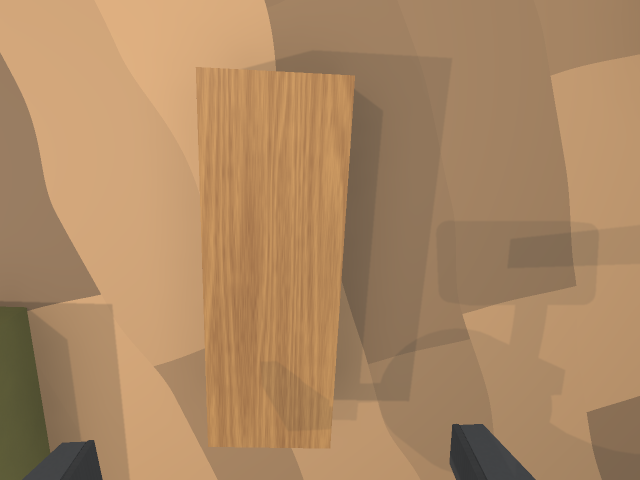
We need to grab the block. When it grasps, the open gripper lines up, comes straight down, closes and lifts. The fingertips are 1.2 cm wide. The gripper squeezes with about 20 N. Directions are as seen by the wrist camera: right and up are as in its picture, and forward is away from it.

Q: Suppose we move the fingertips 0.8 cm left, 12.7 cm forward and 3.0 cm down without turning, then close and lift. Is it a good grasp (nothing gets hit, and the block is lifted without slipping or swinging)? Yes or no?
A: Yes

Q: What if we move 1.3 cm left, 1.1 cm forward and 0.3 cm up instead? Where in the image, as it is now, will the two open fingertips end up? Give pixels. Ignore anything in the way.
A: [73, 427] and [392, 413]

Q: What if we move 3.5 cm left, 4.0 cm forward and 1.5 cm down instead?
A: [57, 444] and [313, 432]

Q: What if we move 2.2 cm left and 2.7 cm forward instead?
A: [72, 414] and [352, 402]

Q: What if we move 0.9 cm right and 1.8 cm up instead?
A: [135, 386] and [485, 371]
